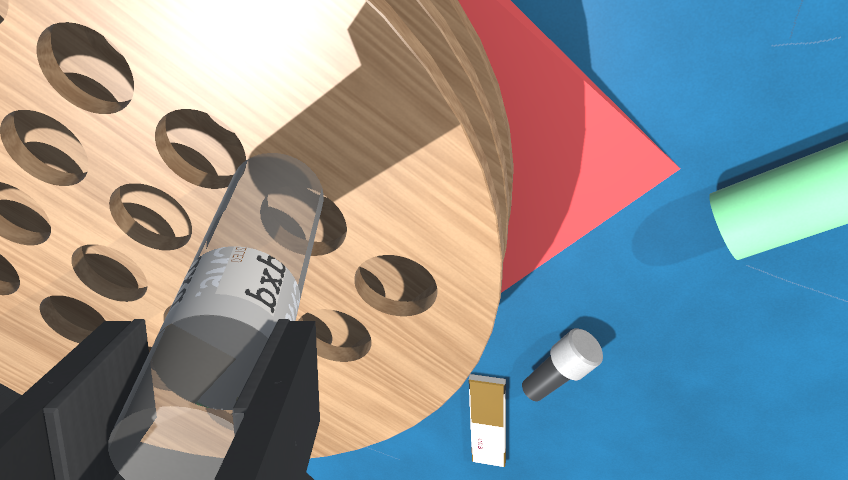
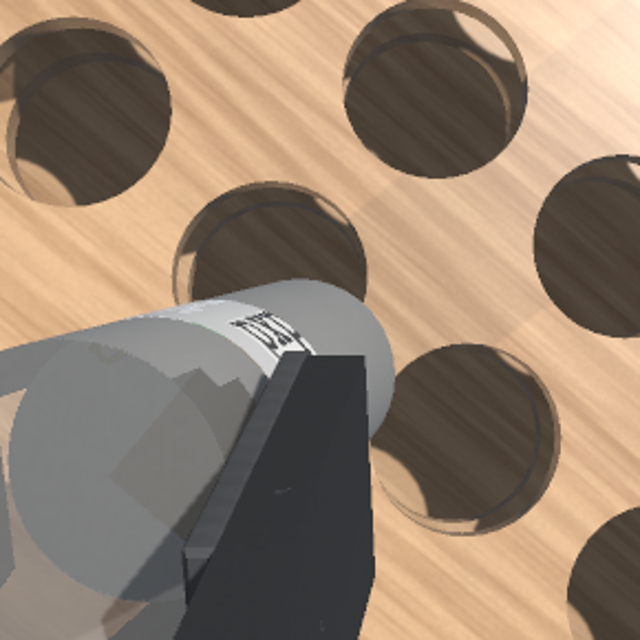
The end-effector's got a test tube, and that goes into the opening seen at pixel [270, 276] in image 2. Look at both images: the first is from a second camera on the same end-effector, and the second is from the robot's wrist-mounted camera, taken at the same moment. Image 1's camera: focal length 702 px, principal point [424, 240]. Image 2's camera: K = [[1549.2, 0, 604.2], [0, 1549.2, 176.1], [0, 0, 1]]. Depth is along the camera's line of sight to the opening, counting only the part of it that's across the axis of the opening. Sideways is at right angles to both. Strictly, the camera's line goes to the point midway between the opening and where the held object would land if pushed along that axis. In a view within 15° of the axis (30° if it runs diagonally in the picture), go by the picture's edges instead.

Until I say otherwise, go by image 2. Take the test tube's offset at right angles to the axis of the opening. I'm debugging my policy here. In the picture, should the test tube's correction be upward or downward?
Upward
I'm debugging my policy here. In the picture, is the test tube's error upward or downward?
Downward
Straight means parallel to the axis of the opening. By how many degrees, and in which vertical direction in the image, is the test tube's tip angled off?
7° up
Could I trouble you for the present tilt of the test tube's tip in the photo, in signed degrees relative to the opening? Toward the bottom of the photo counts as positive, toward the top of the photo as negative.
-7°
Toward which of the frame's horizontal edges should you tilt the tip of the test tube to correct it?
Toward the bottom edge
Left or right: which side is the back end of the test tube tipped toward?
Left
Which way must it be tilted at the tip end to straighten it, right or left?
left
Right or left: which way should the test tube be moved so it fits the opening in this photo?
left
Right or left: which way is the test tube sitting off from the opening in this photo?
right
